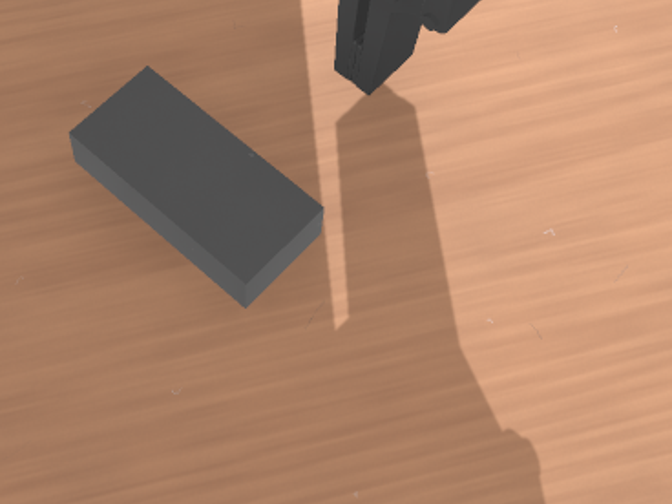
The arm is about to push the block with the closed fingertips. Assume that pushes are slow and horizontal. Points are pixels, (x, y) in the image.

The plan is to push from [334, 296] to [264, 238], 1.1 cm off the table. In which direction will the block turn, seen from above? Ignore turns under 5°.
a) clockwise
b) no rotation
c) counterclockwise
b
